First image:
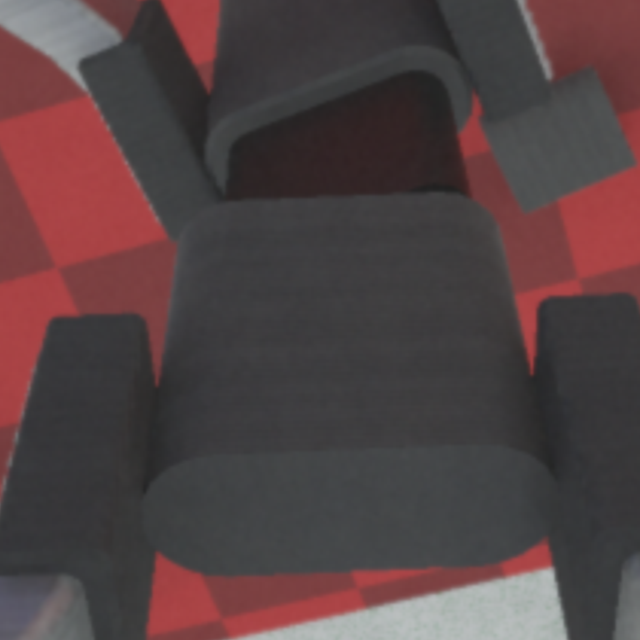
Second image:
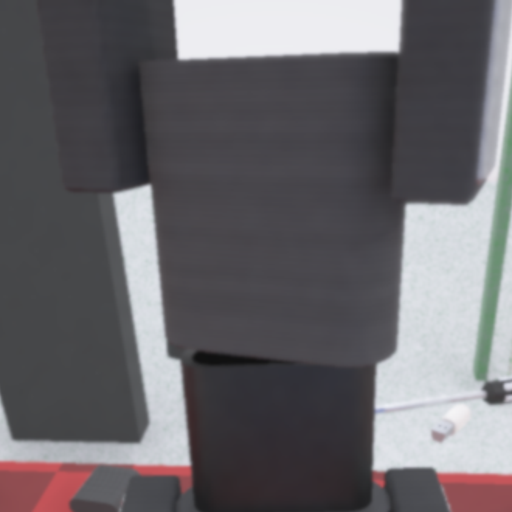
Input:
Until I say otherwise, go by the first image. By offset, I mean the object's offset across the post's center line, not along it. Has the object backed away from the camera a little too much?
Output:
No

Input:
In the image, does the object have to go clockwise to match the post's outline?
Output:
No.

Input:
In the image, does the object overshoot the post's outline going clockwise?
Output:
Yes.

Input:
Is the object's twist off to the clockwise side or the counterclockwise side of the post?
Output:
clockwise

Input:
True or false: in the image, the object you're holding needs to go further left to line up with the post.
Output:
False

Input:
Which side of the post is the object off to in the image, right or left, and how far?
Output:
Left, 0.6 mm

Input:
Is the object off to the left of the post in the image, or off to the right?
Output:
It's off to the left.
